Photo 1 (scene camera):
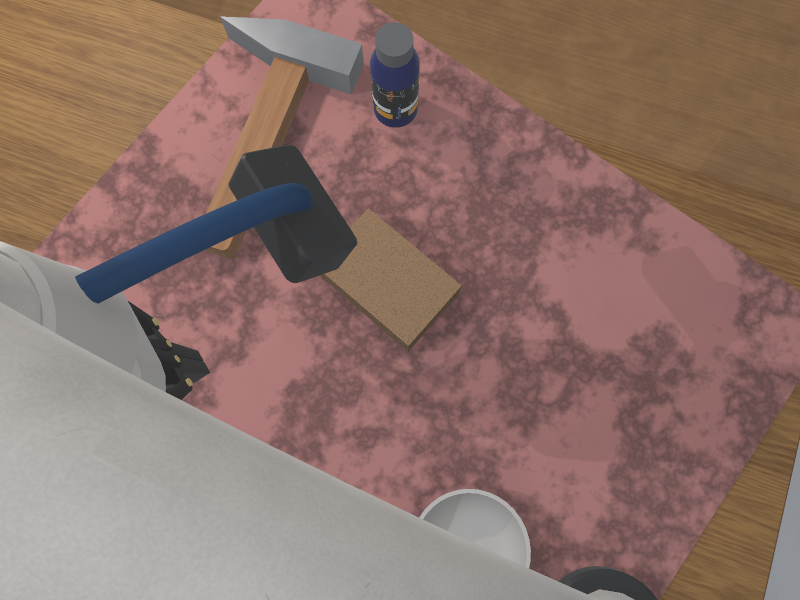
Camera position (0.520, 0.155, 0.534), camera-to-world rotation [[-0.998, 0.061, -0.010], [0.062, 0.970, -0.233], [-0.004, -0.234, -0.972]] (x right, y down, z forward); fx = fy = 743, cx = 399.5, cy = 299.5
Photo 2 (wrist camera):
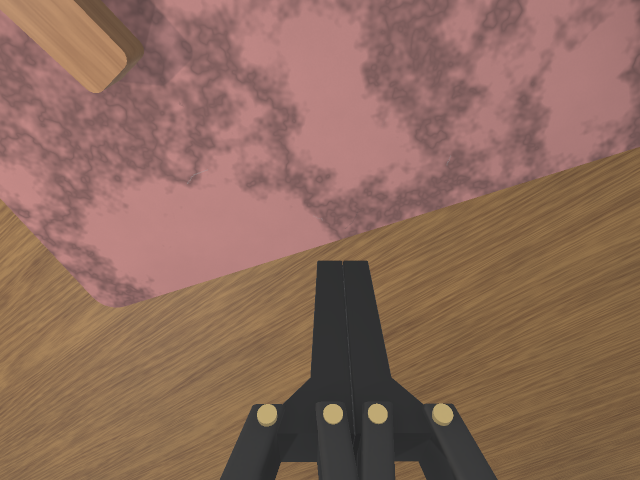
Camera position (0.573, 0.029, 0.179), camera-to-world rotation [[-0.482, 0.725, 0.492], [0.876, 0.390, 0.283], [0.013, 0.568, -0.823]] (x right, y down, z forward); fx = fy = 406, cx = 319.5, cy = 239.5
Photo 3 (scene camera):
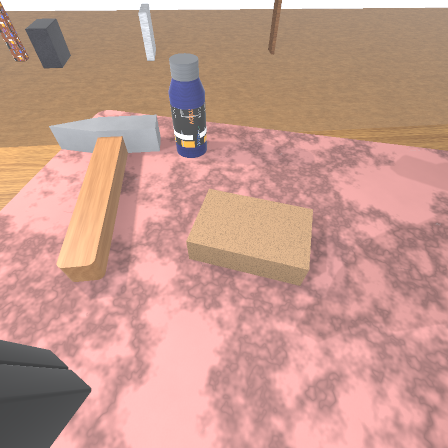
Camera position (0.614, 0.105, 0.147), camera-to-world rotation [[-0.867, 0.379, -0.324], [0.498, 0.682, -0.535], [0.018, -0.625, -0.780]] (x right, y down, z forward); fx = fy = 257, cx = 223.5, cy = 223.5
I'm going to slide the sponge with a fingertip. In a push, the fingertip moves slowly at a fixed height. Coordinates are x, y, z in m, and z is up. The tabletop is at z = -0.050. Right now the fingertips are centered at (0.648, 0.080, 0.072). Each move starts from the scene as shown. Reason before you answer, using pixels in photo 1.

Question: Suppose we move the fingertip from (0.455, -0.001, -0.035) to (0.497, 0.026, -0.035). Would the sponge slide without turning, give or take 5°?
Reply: Center of mass: (388, 280)
Path: (472, 272) to (421, 308)
Looking along the push, its line passes 0.035 m left of the center of mass.
Pushing on the left turns it clockwise.
Answer: No.

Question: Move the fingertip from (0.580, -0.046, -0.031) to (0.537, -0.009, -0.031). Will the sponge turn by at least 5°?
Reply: Center of mass: (388, 280)
Path: (312, 226) to (367, 268)
Looking along the push, its line passes 0.003 m right of the center of mass.
That leaves almost no lever to turn it.
Answer: No

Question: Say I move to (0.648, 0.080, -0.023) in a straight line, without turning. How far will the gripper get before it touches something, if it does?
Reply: Path of the gripper's tip: (192, 369) to (226, 387)
Height above the table: 0.122 m to 0.027 m
Nothing is in the way.
Answer: All the way
